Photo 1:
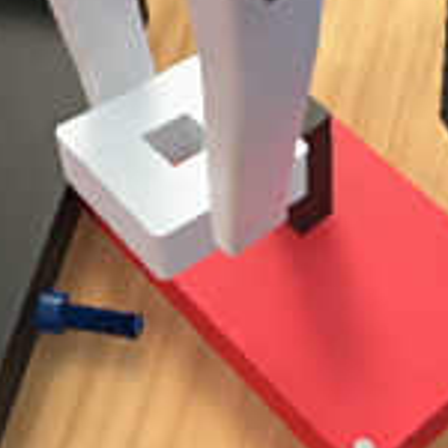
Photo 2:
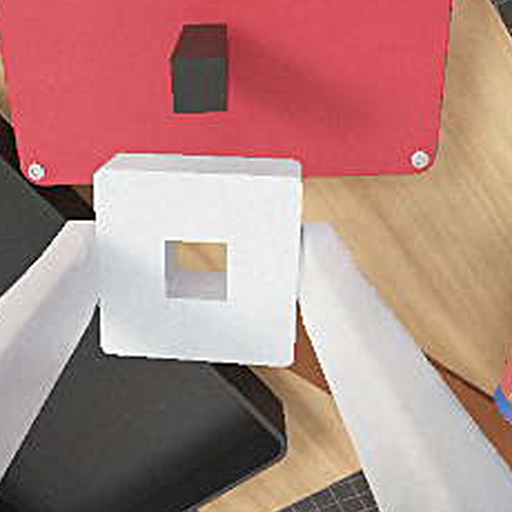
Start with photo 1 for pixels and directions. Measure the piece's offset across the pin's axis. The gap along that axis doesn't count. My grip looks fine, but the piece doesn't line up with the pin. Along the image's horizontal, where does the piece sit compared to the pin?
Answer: To the left of it.

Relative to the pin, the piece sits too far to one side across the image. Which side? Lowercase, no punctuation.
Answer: left

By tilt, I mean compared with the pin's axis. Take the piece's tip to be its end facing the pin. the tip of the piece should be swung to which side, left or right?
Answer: right

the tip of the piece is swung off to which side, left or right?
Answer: left

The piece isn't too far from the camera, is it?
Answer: No, it isn't.

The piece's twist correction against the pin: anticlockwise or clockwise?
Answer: The twist correction is anticlockwise.

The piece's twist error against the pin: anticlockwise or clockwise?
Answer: The twist error is clockwise.

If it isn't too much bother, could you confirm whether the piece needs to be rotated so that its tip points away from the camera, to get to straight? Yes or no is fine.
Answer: Yes

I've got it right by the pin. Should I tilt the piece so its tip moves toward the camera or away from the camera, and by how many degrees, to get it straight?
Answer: Tip away from the camera, 8°

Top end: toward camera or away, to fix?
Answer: toward
